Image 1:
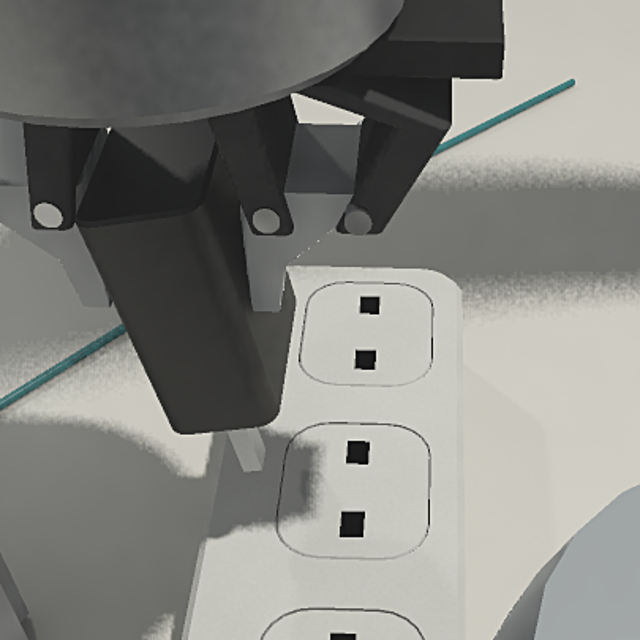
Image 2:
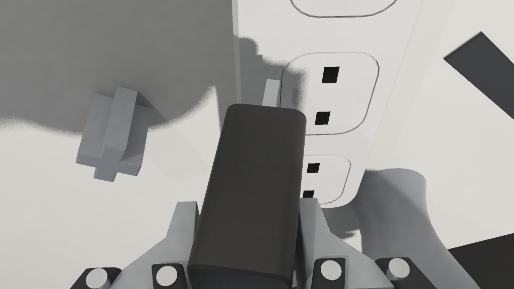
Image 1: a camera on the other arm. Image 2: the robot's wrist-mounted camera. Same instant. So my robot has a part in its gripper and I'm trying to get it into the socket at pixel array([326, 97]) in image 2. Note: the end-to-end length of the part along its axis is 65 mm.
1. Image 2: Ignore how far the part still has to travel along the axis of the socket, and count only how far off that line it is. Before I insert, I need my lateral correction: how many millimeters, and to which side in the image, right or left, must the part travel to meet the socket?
19.1 mm, right
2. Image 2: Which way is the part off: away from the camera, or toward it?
toward
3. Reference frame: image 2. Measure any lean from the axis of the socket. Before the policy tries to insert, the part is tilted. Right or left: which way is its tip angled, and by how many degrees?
Right, 10 degrees
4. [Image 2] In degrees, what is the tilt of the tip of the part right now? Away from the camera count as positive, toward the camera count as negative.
+2°
